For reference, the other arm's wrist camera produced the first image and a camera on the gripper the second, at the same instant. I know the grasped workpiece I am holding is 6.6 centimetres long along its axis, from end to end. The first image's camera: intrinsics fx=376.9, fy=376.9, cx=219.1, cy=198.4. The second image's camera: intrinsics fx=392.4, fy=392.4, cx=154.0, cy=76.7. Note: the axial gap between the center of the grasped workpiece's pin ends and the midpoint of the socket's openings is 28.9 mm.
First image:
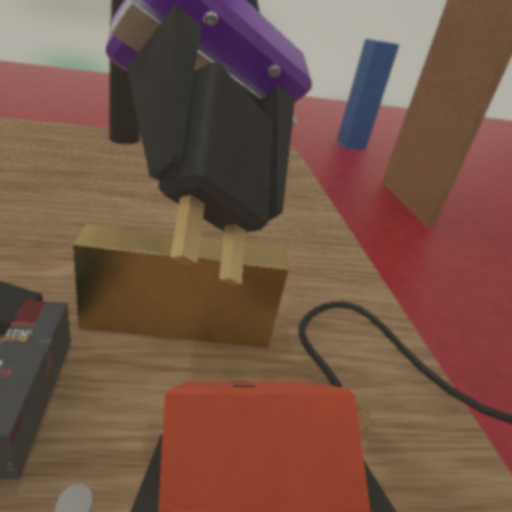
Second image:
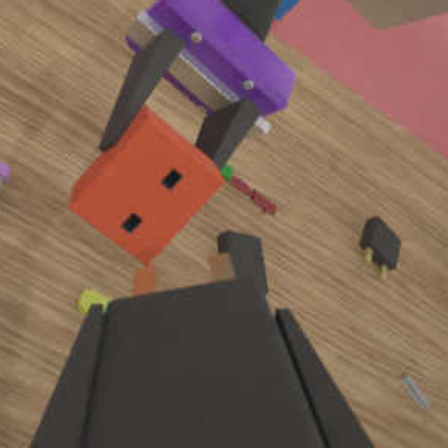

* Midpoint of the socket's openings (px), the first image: (241, 384)
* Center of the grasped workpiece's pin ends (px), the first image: (208, 273)
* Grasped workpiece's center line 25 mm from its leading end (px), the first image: (217, 196)
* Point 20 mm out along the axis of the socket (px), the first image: (239, 304)
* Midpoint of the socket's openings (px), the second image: (151, 201)
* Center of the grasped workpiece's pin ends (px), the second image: (182, 265)
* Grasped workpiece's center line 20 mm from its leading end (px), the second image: (187, 315)
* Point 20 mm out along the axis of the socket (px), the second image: (157, 232)
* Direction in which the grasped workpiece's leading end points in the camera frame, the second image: [0.01, -0.14, 0.99]
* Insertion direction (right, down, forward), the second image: [-0.10, -0.17, 0.98]
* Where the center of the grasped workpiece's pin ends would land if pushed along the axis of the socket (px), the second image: (169, 215)
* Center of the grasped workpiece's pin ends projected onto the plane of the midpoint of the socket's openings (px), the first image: (207, 384)
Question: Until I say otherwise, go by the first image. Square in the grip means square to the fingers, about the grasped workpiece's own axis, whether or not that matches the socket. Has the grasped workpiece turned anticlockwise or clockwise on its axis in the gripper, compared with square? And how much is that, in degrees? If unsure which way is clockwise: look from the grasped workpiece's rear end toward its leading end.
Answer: 12 degrees anticlockwise
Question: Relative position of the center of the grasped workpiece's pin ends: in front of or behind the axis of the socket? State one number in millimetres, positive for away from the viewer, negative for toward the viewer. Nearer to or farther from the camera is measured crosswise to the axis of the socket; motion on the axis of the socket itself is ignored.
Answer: 0.0
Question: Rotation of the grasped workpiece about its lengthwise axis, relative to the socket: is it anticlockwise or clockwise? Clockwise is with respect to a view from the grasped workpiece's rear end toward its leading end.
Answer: Clockwise
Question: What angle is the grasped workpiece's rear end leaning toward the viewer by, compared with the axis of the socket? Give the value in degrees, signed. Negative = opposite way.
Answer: -3
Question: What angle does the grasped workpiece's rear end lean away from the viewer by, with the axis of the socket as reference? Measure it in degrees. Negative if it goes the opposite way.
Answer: 3
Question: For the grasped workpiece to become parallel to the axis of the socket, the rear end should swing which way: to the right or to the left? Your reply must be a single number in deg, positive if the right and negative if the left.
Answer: -6
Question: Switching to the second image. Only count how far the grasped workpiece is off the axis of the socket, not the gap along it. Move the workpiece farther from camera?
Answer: No
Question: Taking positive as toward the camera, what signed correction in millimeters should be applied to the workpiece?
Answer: +7.2 mm
